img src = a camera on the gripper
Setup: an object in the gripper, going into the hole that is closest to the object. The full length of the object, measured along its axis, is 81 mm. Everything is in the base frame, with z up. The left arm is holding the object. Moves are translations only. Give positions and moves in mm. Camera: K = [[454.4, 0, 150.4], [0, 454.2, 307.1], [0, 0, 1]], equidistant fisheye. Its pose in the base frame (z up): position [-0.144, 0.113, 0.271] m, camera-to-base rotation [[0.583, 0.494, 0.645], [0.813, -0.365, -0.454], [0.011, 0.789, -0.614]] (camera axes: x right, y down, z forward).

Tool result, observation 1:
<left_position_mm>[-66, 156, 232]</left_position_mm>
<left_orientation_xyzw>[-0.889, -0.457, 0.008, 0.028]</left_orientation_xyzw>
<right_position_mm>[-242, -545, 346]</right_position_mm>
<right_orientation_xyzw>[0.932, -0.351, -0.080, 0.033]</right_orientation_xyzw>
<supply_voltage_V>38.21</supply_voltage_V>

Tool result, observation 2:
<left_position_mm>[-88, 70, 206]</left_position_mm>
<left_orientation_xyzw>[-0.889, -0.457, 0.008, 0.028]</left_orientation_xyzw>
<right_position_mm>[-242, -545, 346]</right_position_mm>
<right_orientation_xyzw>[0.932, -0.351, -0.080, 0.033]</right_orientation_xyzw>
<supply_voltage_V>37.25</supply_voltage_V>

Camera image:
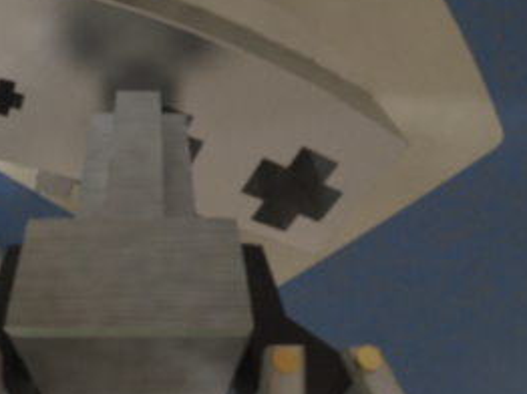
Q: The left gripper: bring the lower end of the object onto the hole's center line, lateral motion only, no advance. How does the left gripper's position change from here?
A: [14, -2, 0]
